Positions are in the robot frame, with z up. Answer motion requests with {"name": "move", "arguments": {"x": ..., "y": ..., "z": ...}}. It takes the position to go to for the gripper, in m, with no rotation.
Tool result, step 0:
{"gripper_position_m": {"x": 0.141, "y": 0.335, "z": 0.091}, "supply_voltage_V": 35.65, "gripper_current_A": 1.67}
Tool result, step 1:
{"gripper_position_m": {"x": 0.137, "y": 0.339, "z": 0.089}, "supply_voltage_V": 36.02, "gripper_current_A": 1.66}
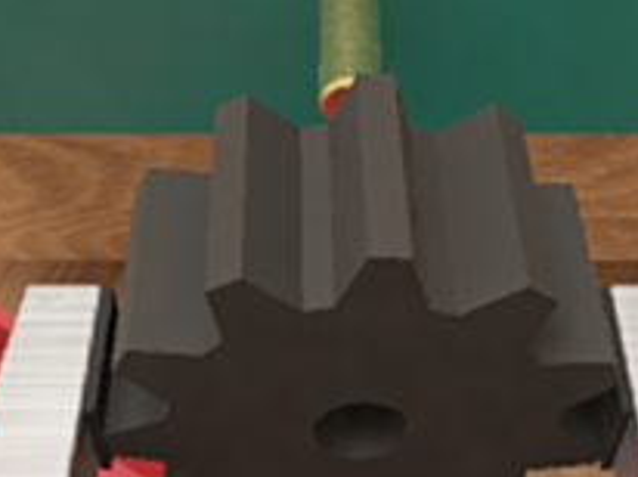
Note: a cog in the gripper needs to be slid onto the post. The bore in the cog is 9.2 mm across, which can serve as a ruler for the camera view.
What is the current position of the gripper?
{"x": 0.137, "y": 0.339, "z": 0.089}
